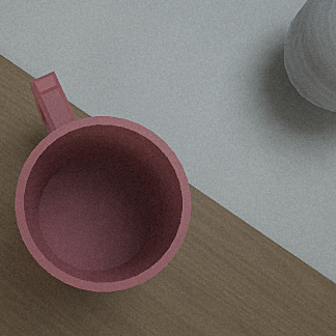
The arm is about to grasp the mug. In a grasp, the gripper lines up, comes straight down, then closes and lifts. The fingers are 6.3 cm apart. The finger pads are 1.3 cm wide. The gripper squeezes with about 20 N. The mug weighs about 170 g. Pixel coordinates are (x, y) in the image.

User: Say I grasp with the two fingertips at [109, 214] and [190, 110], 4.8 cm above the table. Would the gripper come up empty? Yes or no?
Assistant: No
